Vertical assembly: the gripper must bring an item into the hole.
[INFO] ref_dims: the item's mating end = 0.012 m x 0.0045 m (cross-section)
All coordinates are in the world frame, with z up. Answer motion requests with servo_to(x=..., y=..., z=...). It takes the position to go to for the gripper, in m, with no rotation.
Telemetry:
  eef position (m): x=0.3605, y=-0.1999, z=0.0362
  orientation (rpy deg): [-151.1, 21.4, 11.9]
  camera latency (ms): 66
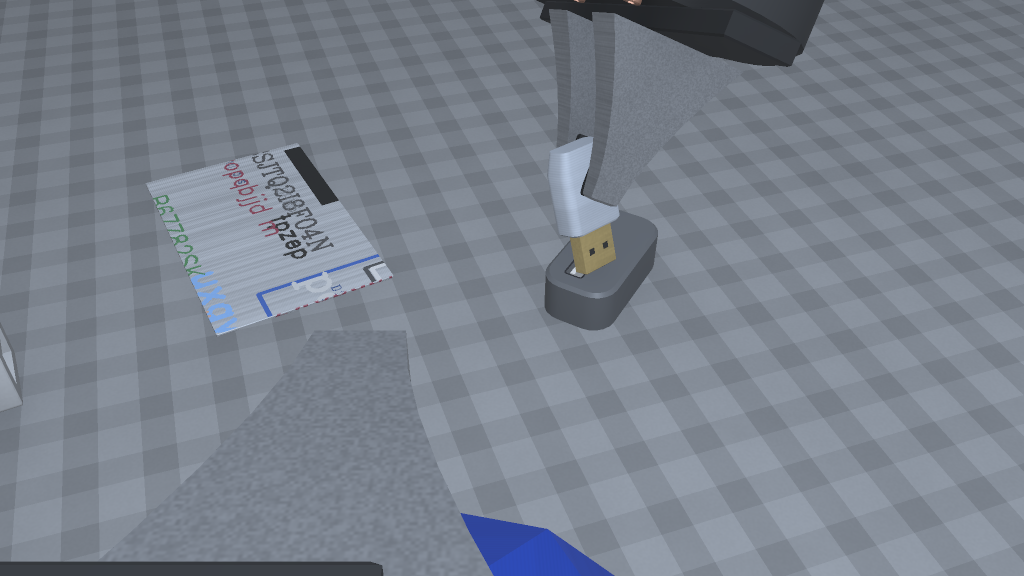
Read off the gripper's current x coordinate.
0.3605 m
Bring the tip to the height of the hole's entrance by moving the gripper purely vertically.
servo_to(x=0.3605, y=-0.1999, z=0.0329)
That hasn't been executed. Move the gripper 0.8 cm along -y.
servo_to(x=0.3605, y=-0.2079, z=0.0362)
